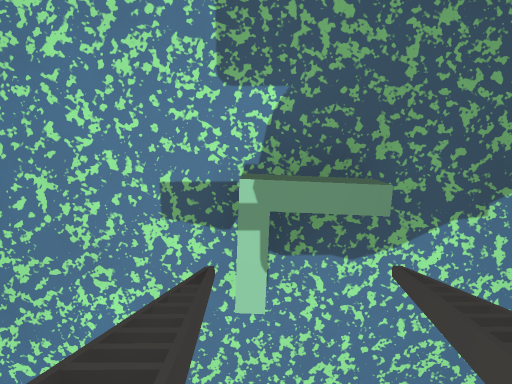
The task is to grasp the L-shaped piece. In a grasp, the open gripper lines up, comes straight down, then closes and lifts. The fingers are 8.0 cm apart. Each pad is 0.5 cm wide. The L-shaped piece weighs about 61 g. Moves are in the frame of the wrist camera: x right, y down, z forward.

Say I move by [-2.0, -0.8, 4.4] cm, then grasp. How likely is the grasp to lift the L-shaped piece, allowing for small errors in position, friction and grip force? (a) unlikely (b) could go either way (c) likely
c

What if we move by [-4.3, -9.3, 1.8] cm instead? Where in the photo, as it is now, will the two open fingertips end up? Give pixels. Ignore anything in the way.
[135, 79] and [293, 78]

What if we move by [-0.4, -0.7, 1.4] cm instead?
[210, 251] and [372, 250]

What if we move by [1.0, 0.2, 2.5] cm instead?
[238, 262] and [390, 262]

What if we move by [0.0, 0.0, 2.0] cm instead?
[219, 261] and [375, 261]
